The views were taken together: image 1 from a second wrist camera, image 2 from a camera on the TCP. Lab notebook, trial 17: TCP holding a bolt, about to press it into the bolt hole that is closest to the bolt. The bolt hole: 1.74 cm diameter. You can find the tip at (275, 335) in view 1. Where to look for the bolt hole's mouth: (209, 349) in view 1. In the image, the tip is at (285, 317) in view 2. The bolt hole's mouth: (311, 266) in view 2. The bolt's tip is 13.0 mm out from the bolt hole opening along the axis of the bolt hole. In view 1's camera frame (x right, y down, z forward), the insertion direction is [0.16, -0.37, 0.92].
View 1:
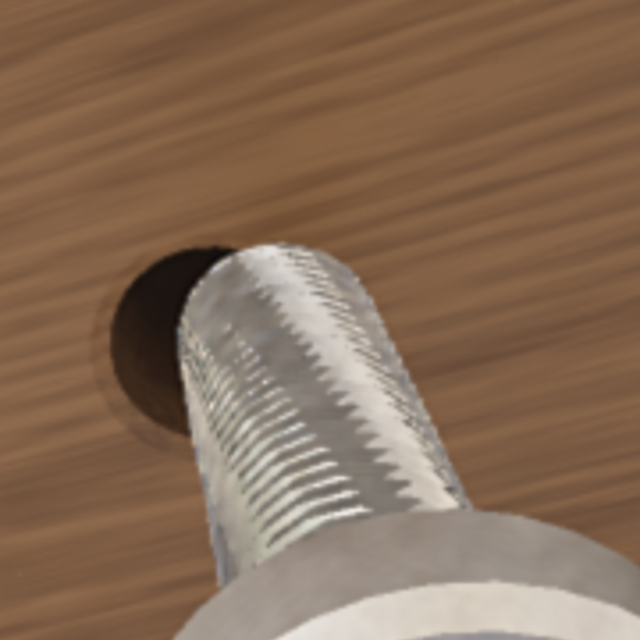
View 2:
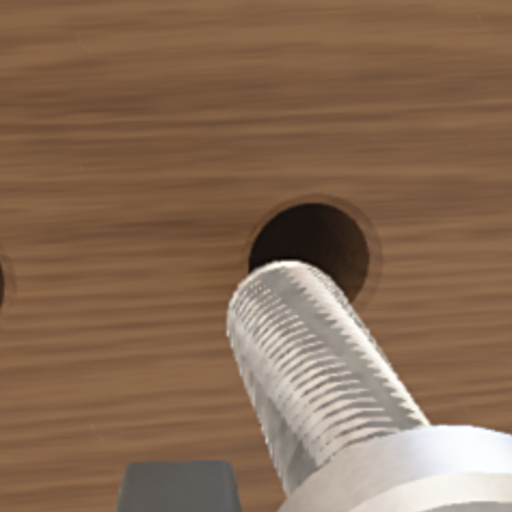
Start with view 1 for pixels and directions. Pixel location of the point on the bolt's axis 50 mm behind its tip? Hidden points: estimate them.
(346, 550)

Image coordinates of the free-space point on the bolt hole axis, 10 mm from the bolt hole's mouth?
(205, 386)

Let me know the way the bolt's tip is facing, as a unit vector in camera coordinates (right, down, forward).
[0.07, -0.34, 0.94]

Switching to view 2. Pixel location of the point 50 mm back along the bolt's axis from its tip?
(352, 449)

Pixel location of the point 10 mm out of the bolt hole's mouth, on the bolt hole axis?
(330, 283)

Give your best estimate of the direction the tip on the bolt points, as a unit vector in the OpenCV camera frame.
[-0.02, -0.33, 0.94]

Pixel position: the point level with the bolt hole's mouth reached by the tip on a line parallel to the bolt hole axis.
(263, 293)

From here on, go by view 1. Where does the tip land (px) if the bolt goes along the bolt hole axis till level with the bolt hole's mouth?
(277, 290)

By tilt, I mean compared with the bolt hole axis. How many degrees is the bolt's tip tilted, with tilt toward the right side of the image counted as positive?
-5°

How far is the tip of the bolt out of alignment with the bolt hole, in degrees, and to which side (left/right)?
5 degrees, left

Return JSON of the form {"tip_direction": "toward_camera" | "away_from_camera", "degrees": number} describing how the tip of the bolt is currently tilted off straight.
{"tip_direction": "away_from_camera", "degrees": 2}

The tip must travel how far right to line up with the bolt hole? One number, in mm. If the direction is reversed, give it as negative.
-5.3

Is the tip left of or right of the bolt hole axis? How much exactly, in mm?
Right, 5.3 mm

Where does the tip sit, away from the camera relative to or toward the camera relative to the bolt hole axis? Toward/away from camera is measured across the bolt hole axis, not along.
Toward

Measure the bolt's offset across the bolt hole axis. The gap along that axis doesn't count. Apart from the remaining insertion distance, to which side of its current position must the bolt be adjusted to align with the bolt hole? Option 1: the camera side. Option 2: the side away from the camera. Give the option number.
2

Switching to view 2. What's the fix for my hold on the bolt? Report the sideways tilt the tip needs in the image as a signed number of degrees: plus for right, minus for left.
-6°
